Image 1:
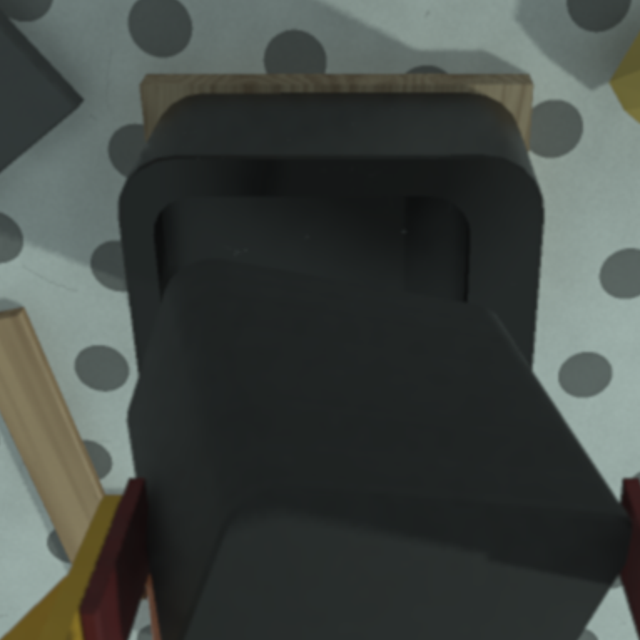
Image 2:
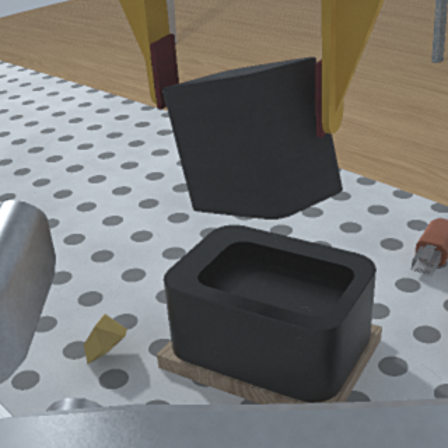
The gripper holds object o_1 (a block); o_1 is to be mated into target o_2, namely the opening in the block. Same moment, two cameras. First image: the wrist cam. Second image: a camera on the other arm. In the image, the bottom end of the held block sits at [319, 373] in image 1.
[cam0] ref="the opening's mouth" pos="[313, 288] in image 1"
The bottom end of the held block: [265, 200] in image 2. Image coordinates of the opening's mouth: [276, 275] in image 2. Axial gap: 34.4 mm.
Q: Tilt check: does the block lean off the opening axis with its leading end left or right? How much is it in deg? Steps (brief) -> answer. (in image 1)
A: Leading end at [319, 373]
30 mm back along its center line: [371, 505]
If it were straight, that would be at [308, 493]
The difference has a component of 65.0 px right
At about 7.46 px/mm, that's 65.0 / 7.46 = 8.7 mm
Its back end leans asin(8.7 / 30) = 17° that way, so its leading end points left
So: Left, 17°
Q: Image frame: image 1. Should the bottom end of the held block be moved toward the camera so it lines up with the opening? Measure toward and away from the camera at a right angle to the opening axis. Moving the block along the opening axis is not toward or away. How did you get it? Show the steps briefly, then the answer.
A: Image 1: leading end at [319, 373], opening at [313, 288]
Image 2: leading end at [265, 200], opening at [276, 275]
Let g be the gap along the axis, d the offset away from image 1's camera, and s the offset to the right in image 1
s ≈ 2.3 mm
In image 1 it looks 13.1 mm out along the axis: 0.46 g + 0.89 d - 0.01 s = 13.1
In image 2 it looks 27.8 mm out along the axis: 0.83 g + 0.47 d + 0.31 s = 27.8
Solving: g = 34.3 mm, d = -3.0 mm
So: No
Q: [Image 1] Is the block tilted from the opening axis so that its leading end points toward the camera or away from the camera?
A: Toward
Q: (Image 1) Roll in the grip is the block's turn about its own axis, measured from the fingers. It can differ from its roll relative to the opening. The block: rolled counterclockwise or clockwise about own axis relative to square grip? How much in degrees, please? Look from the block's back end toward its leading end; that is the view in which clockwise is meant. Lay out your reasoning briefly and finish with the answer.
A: Across its leading end, its midline runs from [149, 350] to [467, 393]
Square in the fingers, that would run from [144, 405] to [480, 344]
So it's rolled about 22° clockwise
So: Clockwise, 22°
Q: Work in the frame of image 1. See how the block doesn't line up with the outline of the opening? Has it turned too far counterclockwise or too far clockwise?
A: clockwise
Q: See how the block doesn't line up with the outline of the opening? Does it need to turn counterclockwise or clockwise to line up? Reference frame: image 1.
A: counterclockwise
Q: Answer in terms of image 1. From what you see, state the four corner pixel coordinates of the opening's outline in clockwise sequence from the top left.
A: [148, 196], [472, 196], [464, 372], [168, 373]
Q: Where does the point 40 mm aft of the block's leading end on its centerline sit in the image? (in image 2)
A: [240, 94]
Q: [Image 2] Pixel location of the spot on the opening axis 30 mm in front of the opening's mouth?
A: [275, 208]
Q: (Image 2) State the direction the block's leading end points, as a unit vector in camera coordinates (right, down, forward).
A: [0.21, 0.93, 0.31]
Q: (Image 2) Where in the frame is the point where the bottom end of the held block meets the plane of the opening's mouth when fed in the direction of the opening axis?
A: [266, 277]
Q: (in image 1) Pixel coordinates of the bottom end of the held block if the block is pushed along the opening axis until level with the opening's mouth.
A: [327, 274]
